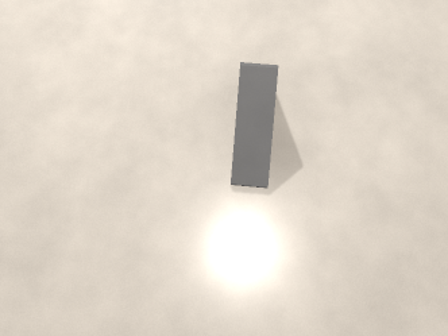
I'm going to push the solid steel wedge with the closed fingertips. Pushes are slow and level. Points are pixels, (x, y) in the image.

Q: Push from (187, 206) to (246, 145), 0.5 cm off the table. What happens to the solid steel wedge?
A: It slides, and turns counterclockwise by about 30° (seen from above).
